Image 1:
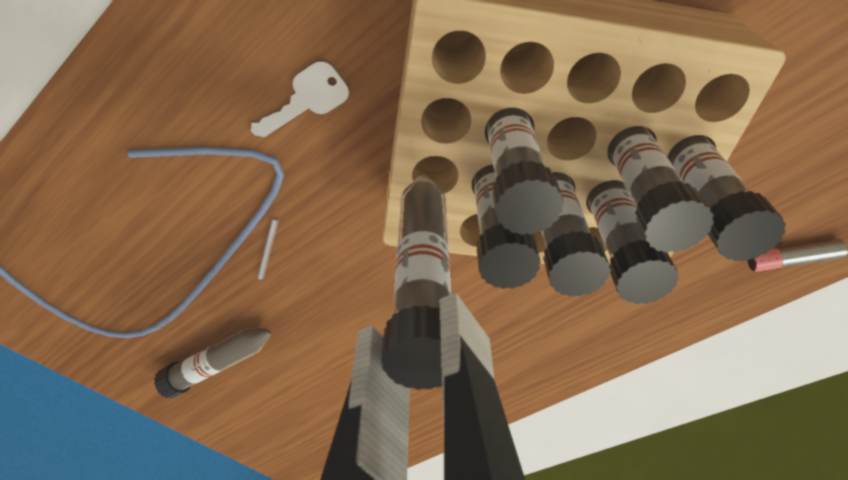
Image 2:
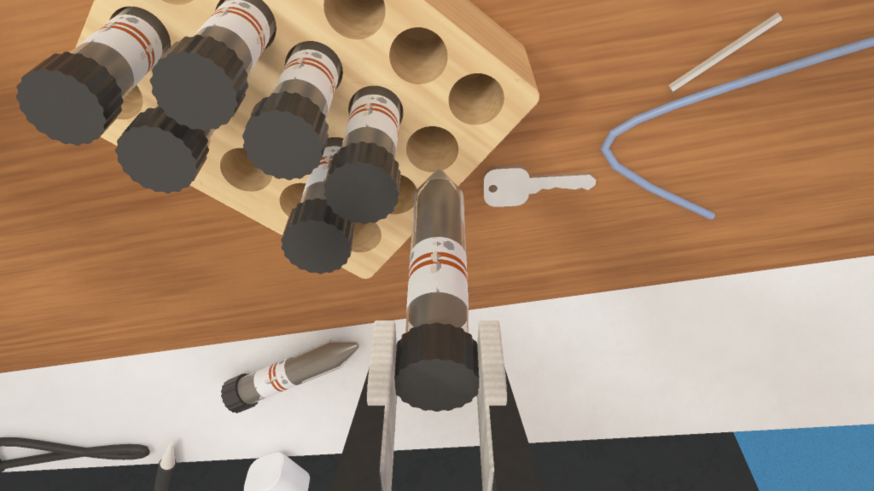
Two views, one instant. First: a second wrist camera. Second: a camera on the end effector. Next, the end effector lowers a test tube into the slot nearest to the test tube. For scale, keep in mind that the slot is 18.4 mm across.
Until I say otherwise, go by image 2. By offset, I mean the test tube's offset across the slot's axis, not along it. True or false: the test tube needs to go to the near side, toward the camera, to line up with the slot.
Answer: True
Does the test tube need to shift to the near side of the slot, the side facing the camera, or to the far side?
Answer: near
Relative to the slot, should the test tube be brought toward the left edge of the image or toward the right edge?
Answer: It should be brought toward the left edge.
